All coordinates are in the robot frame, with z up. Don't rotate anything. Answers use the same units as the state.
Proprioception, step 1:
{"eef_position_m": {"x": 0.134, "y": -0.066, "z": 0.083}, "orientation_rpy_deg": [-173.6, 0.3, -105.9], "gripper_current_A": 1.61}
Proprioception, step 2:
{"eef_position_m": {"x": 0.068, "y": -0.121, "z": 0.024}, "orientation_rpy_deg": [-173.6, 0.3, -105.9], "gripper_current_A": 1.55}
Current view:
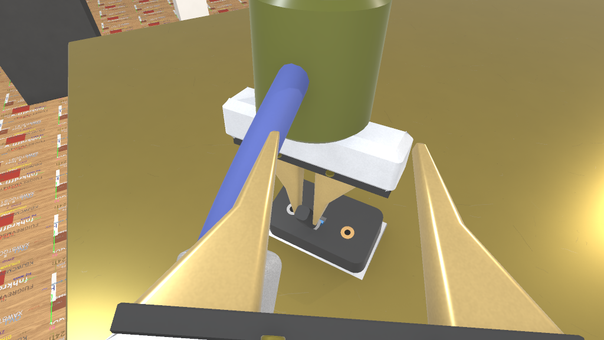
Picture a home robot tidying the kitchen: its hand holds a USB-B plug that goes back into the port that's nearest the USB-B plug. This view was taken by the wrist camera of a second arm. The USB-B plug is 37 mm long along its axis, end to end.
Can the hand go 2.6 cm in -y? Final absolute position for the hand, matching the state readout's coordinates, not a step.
{"x": 0.068, "y": -0.147, "z": 0.024}
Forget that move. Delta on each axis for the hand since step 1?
{"x": -0.066, "y": -0.055, "z": -0.059}
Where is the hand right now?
{"x": 0.068, "y": -0.121, "z": 0.024}
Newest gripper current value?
1.55 A
